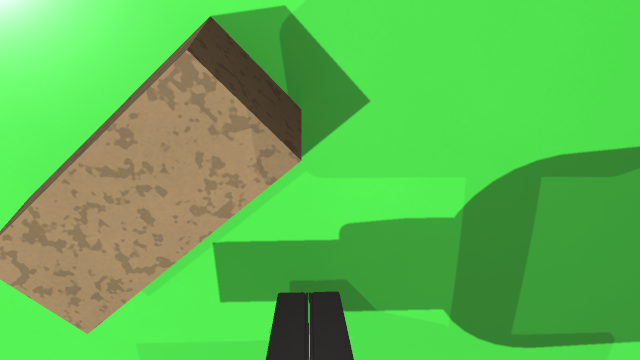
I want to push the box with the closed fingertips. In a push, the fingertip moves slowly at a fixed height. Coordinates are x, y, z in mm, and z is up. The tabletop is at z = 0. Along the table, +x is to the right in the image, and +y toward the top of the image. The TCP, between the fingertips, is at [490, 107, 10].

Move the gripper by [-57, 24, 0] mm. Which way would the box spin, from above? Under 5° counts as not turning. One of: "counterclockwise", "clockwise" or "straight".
clockwise

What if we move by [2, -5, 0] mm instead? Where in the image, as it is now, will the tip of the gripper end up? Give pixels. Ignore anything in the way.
[315, 320]

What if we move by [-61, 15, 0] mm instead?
[44, 264]
